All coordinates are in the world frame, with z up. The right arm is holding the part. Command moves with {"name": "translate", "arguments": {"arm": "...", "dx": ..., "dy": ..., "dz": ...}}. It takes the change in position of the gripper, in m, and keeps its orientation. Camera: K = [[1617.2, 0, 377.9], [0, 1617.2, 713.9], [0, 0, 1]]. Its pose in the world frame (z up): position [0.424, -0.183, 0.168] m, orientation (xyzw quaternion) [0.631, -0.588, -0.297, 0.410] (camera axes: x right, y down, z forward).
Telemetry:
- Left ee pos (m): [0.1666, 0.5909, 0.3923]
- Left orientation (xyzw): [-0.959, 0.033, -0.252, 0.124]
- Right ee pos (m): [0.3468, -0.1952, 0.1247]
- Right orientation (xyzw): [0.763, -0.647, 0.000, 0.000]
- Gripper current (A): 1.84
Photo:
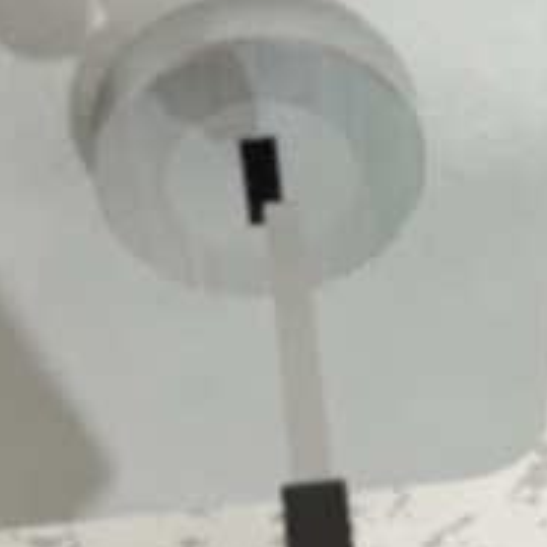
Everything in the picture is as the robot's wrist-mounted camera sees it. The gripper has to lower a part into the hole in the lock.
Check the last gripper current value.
1.84 A
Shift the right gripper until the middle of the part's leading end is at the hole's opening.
{"name": "translate", "arguments": {"arm": "right", "dx": -0.0035, "dy": 0.0007, "dz": -0.0070}}
